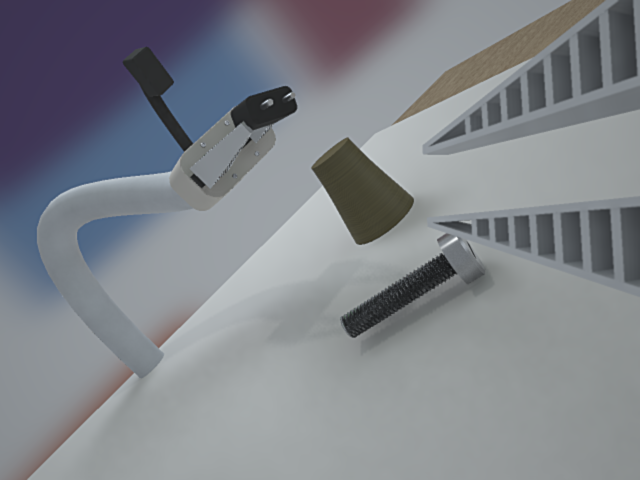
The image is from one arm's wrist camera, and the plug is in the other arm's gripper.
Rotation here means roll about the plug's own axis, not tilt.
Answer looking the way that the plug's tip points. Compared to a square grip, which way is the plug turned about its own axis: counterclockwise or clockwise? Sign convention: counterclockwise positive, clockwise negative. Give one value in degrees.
22.3
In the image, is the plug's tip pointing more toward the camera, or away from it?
Toward
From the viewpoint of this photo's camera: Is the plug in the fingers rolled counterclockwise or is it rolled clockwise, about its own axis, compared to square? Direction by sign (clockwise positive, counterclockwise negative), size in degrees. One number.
22.3
